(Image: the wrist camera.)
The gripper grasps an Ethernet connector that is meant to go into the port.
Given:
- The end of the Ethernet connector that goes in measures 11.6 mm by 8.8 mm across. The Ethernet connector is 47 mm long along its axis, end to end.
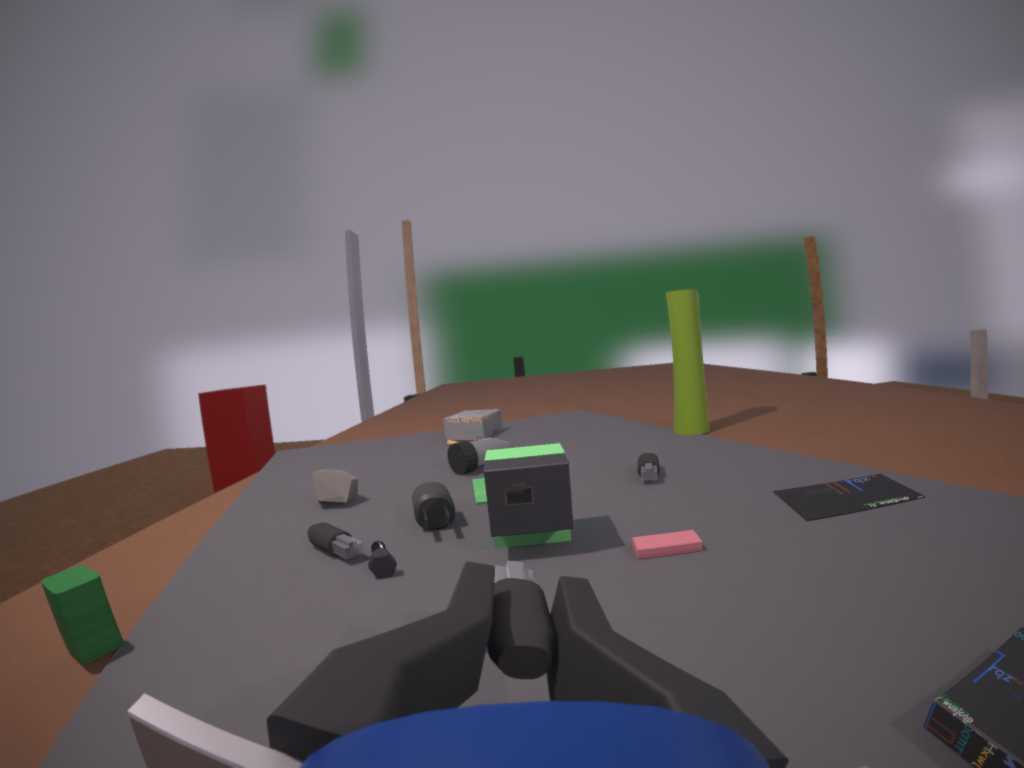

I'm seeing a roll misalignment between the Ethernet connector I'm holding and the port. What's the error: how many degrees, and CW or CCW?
16° CW
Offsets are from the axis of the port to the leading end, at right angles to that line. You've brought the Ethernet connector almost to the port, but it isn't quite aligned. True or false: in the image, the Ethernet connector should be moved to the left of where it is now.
False
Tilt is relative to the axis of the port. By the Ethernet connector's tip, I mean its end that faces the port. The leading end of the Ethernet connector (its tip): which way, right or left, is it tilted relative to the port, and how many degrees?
Left, 3°
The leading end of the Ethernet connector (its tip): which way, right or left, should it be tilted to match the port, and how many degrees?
Right, 3°
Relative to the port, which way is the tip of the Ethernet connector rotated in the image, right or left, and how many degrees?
Left, 3 degrees
